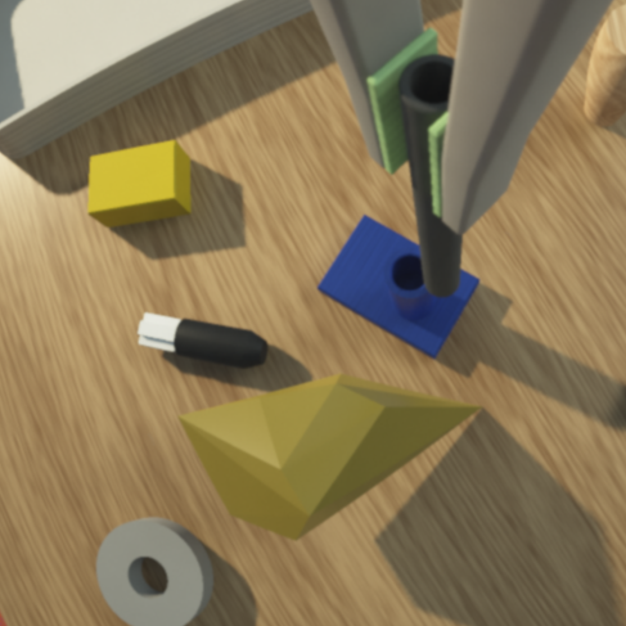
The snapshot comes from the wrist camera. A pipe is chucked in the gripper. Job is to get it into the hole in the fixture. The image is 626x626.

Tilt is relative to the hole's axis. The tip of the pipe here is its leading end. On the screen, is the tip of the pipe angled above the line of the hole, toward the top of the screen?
No
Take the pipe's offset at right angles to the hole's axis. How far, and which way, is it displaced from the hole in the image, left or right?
9 mm right
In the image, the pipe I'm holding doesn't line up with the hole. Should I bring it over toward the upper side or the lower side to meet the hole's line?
upper
